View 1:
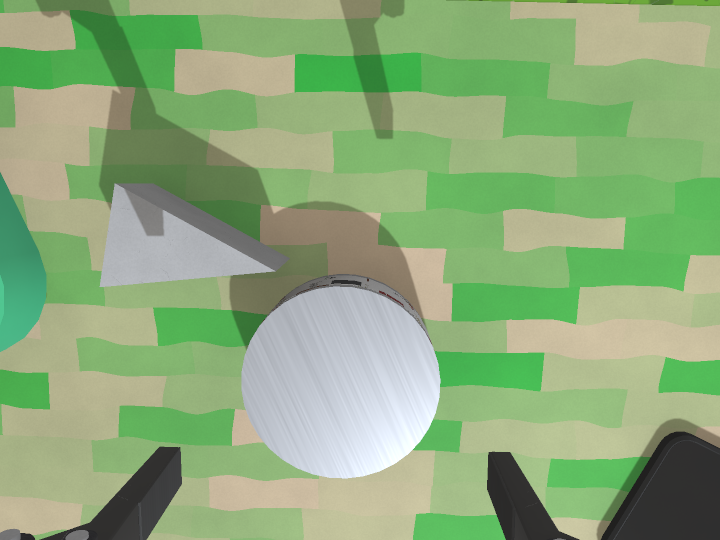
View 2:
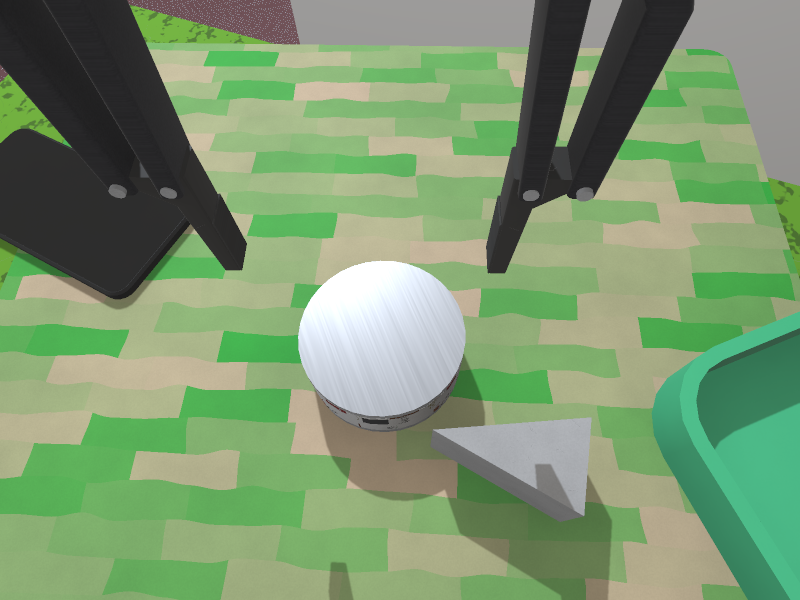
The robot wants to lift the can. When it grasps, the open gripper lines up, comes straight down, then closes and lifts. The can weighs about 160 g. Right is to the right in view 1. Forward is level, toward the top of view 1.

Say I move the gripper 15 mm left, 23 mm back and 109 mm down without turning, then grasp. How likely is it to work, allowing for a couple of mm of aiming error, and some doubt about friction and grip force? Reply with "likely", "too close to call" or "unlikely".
unlikely
